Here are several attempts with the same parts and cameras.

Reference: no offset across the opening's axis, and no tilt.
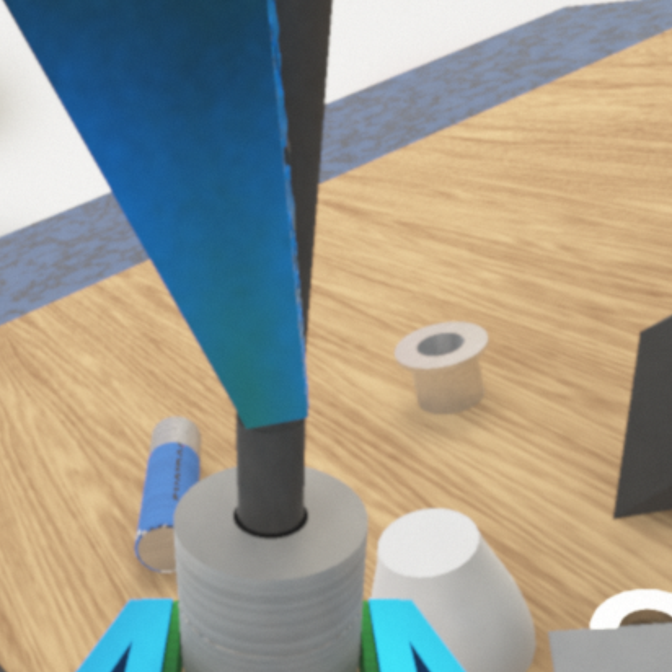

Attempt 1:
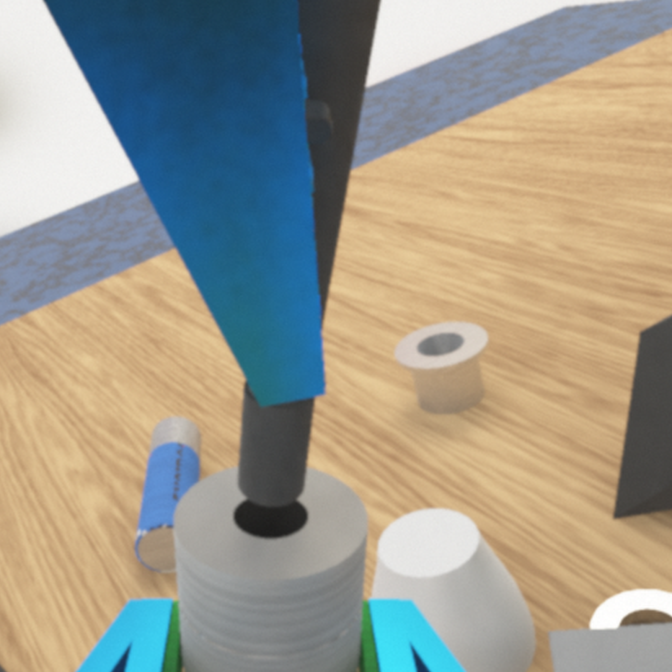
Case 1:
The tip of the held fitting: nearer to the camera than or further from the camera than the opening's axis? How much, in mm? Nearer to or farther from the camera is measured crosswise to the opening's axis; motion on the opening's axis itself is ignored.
Further, 0.2 mm

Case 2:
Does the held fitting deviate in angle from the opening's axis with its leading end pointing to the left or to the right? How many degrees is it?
Left, 4 deg

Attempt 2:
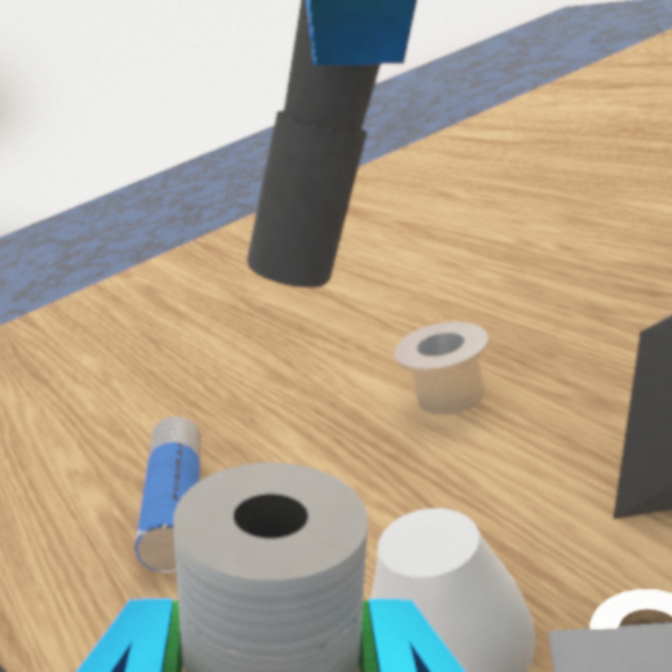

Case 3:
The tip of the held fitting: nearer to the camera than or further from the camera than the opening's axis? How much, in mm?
Nearer, 6.5 mm

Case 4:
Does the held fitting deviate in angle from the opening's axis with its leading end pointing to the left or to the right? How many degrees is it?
Left, 12 deg

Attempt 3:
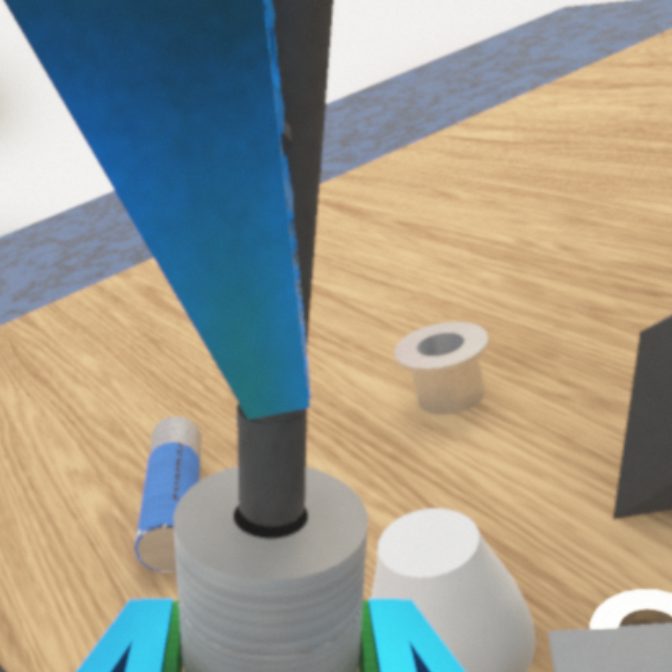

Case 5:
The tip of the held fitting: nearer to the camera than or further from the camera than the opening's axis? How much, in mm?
Further, 0.1 mm

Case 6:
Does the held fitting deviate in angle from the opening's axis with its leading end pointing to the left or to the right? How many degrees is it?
0 deg

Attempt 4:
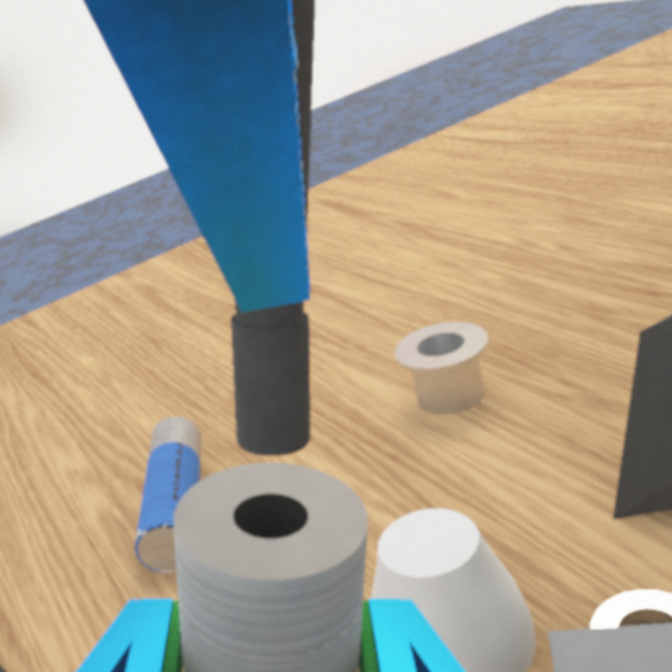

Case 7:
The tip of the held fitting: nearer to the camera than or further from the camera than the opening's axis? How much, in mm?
Nearer, 4.1 mm

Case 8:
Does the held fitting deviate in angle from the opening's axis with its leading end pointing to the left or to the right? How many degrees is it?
Right, 2 deg

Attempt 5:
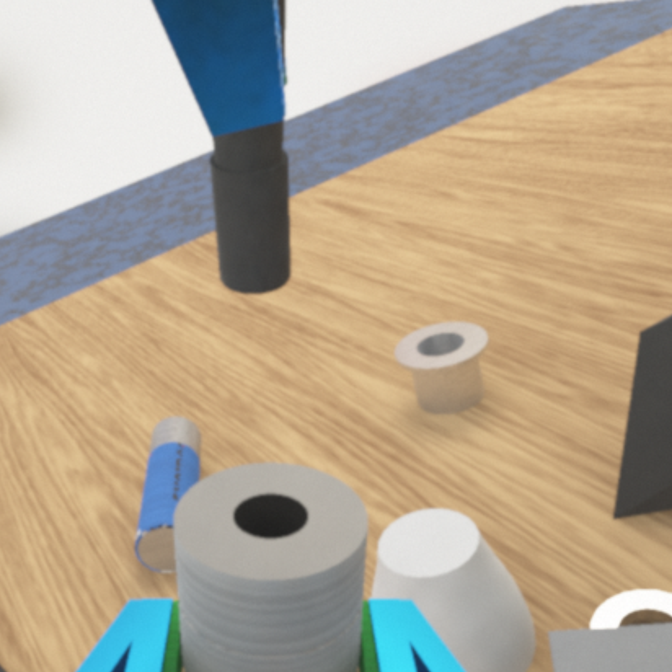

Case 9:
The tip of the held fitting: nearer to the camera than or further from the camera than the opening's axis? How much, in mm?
Further, 4.7 mm

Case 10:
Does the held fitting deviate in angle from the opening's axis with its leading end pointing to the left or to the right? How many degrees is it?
Right, 2 deg

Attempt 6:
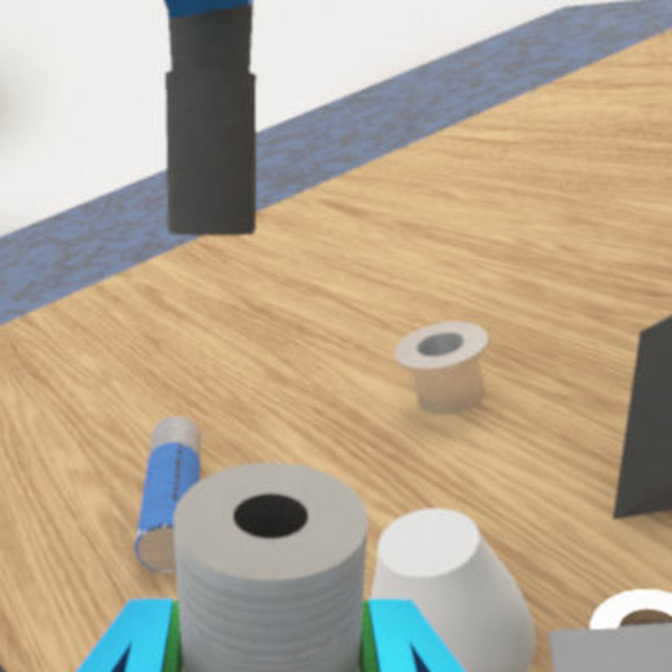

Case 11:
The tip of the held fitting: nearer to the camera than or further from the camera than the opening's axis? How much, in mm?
Nearer, 6.1 mm

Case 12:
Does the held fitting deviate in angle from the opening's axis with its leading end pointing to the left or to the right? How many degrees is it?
Left, 1 deg

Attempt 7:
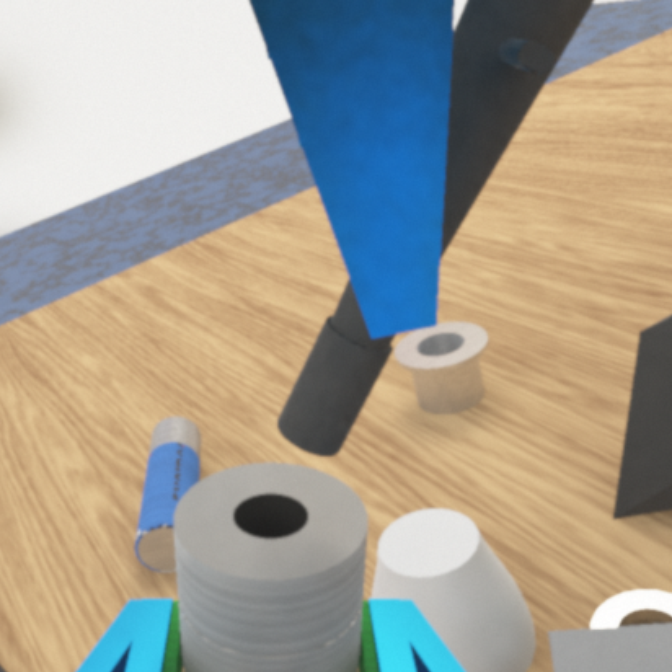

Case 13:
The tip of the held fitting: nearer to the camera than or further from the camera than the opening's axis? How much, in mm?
Further, 0.2 mm

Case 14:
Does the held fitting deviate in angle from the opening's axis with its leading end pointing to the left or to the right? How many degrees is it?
Left, 23 deg
